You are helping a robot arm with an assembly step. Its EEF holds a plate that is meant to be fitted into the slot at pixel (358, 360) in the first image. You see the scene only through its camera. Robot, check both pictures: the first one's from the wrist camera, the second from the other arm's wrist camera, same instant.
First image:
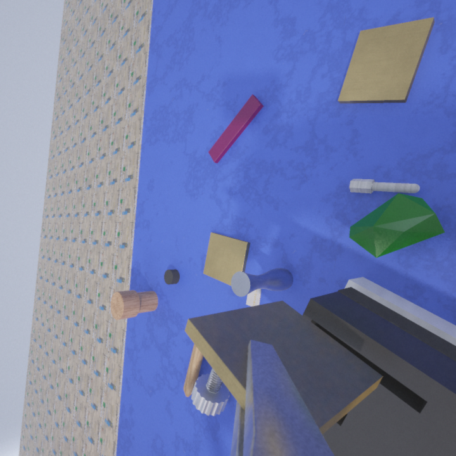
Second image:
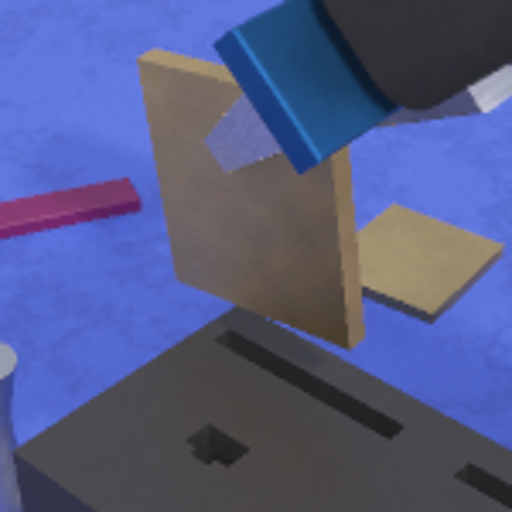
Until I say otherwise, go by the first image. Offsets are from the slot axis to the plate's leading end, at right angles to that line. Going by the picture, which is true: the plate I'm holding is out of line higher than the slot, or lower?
higher
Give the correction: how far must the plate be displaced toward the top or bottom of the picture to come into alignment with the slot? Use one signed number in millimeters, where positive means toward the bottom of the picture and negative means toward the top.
+10 mm
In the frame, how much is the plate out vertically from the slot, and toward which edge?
10 mm, toward the top edge
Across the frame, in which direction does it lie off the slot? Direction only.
left
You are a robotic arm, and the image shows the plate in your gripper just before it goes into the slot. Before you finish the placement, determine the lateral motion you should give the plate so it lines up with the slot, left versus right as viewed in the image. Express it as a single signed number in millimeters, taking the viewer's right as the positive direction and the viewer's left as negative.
+11 mm
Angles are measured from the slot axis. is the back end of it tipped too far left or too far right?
left
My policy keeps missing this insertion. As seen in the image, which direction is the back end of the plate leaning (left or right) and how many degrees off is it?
Left, 7 degrees
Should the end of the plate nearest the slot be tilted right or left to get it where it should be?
left
